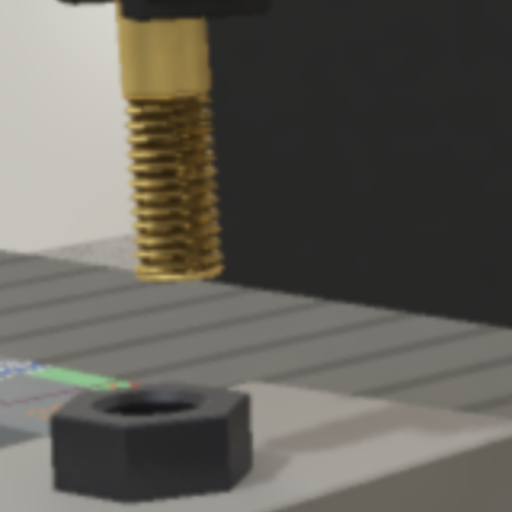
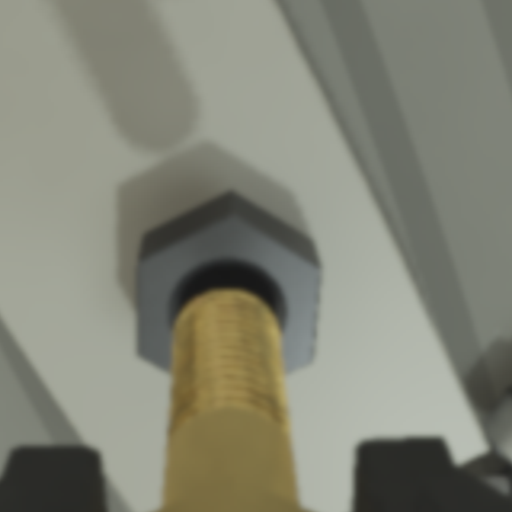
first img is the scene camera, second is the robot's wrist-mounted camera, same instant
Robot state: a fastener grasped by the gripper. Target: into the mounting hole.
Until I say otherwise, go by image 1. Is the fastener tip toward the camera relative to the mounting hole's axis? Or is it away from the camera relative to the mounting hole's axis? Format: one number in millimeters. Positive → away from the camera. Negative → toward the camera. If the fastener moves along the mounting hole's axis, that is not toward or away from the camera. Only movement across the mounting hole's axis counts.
+1.8
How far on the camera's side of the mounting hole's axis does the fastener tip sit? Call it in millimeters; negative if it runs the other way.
-1.8
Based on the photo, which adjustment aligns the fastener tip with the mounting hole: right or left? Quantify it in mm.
left, 4.6 mm
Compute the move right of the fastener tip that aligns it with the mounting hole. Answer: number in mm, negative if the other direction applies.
-4.6
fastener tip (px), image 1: (179, 274)
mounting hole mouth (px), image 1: (150, 402)
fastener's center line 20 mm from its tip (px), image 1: (168, 125)
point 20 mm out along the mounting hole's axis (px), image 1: (143, 254)
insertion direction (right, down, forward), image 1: [0.02, 0.98, 0.19]
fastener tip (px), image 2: (227, 335)
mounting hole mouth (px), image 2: (227, 313)
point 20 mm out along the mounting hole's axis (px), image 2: (230, 387)
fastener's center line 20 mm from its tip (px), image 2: (229, 432)
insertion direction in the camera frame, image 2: [-0.01, -0.36, 0.93]
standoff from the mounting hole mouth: 16.8 mm
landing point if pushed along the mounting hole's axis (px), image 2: (225, 279)
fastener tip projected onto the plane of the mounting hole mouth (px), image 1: (185, 398)
